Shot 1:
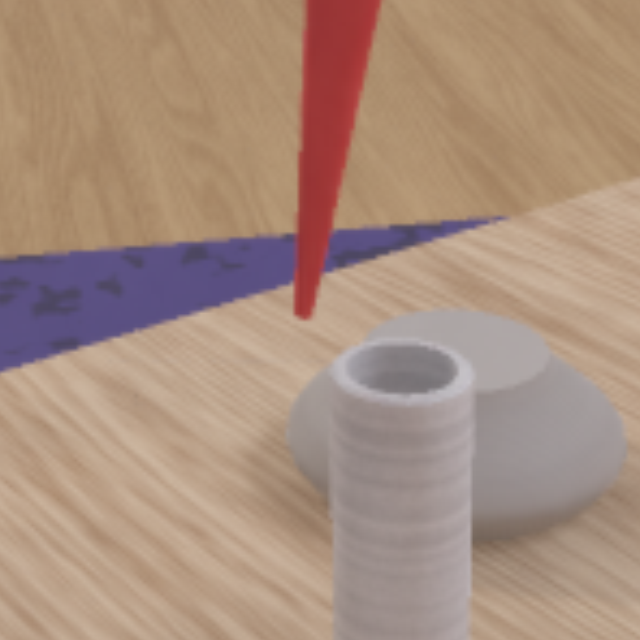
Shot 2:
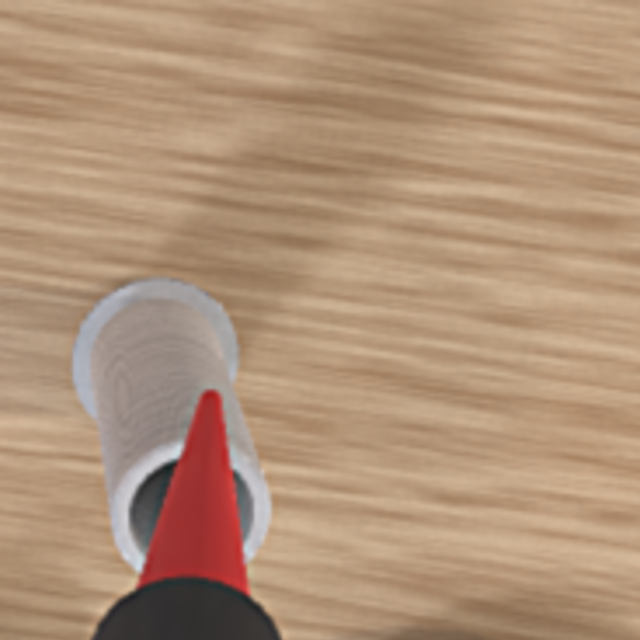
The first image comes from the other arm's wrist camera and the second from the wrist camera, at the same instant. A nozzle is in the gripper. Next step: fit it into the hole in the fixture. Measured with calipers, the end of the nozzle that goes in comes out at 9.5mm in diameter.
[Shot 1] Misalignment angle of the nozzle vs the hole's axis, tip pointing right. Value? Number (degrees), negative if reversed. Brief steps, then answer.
Tip at (303, 315)
30 mm back along its center line: (338, 36)
If it were straight, that would be at (299, 29)
The difference has a component of 38.7 px right
At about 10.6 px/mm, that's 38.7 / 10.6 = 3.7 mm
Its rear end leans asin(3.7 / 30) = 7° that way, so its tip points left
Answer: -7

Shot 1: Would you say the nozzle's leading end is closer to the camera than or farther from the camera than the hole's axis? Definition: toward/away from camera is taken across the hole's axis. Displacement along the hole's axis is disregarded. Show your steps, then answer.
Shot 1: tip at (303, 315), hole at (401, 368)
Shot 2: tip at (210, 399), hole at (191, 515)
Let g be the gap along the axis, d the offset away from shot 1's camera, and s the offset to the right in shot 1
s ≈ -10.0 mm
In shot 1 it looks 5.0 mm out along the axis: 0.89 g + 0.46 d + 0.01 s = 5.0
In shot 2 it looks -9.2 mm out along the axis: 0.36 g + 0.83 d + 0.43 s = -9.2
Solving: g = 11.3 mm, d = -10.8 mm
Answer: Closer

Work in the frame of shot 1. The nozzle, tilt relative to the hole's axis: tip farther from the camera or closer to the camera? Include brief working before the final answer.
If it were straight, the nozzle would be seen about 64° from end-on
It's seen about 62° from end-on
Its rear end leans 64 - 62 = 2° closer to the camera, so its tip points farther from the camera
Answer: Farther

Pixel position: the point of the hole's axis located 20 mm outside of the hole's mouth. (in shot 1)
(402, 192)

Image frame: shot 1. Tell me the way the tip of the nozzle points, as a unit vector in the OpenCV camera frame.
[-0.07, 0.93, 0.37]

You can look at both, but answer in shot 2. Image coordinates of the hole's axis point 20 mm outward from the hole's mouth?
(210, 597)

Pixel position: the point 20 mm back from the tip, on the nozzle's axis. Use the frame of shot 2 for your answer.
(202, 489)

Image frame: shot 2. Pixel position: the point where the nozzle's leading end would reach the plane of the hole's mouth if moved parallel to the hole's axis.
(199, 362)

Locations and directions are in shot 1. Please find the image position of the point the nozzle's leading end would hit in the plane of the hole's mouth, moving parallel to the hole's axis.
(304, 416)

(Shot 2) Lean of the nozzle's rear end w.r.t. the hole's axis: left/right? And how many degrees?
7 deg left

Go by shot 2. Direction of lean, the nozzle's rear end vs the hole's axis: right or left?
Left

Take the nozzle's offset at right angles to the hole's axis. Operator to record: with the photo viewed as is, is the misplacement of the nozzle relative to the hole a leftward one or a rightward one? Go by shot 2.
Rightward

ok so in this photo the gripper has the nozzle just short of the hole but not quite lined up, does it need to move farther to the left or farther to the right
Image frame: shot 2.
farther to the left
